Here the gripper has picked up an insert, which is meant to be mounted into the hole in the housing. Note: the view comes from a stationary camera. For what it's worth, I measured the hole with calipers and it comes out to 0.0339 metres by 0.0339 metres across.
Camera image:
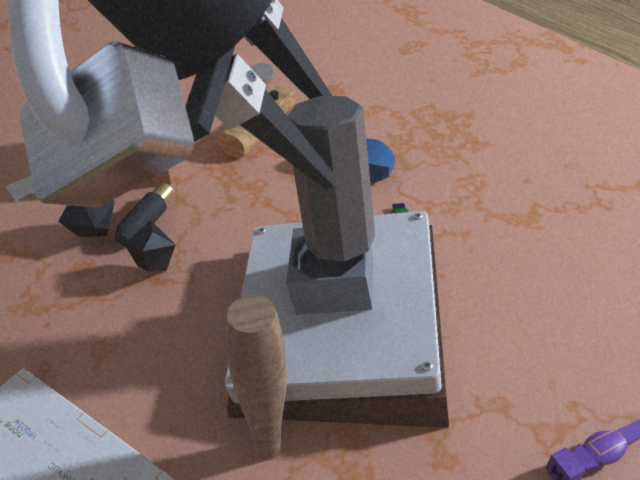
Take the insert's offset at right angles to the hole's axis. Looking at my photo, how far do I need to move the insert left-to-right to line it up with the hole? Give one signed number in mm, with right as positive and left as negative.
-7 mm

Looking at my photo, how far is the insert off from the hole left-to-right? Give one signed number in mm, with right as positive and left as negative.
+7 mm

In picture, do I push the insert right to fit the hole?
No

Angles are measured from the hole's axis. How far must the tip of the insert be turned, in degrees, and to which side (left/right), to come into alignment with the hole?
4.4 degrees, right

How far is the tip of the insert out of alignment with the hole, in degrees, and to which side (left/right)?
4.4 degrees, left

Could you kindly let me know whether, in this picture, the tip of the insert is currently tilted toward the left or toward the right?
The tip is tilted toward the left.

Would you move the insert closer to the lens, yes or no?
No

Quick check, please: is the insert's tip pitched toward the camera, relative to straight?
Yes

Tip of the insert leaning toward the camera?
Yes

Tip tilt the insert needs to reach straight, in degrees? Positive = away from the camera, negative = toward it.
+7.9°
